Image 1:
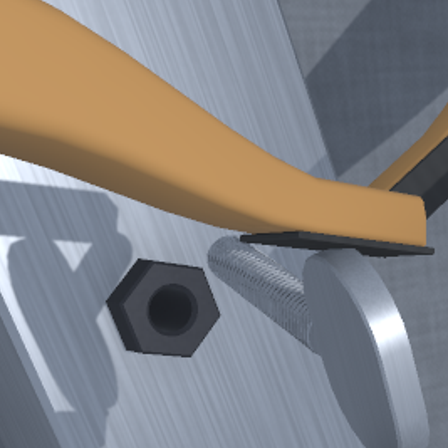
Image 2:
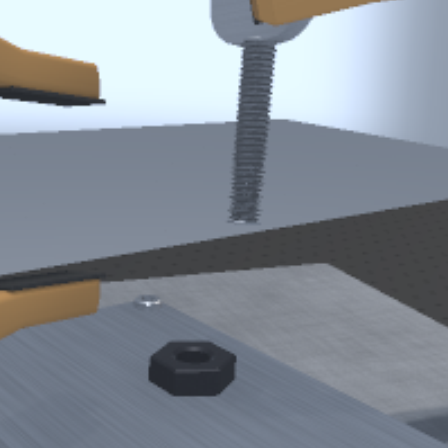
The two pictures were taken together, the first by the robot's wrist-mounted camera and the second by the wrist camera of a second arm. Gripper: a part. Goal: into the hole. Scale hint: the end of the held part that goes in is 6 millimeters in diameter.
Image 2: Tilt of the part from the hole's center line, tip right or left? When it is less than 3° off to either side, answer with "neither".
neither

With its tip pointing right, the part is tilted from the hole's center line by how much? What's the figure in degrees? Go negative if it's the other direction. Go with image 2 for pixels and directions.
-2

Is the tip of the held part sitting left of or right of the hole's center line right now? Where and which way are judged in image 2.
Right

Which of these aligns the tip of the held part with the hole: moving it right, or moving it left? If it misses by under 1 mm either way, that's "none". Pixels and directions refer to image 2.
Left

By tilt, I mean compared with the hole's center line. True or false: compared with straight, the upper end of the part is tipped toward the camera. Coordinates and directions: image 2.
False

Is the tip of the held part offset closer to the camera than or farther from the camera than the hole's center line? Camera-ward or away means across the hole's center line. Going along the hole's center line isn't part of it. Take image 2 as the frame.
Closer

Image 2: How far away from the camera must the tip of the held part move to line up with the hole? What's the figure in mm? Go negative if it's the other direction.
7.6

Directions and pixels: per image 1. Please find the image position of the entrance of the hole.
[172, 310]

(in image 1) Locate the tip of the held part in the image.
[228, 256]

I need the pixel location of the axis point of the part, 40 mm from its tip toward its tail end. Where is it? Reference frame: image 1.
[367, 360]

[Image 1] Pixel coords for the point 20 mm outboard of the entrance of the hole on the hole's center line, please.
[239, 323]

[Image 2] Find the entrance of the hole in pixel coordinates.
[193, 354]

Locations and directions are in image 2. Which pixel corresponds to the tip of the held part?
[243, 224]

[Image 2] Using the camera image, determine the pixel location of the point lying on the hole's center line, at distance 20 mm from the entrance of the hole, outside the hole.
[198, 248]

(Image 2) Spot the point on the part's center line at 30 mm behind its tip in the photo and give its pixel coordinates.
[259, 47]

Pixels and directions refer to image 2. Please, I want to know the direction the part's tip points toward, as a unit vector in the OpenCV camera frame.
[-0.09, 0.99, -0.05]

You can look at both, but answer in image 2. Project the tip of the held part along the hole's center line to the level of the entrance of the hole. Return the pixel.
[235, 373]

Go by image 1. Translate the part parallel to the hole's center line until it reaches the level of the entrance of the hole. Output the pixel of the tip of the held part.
[138, 245]
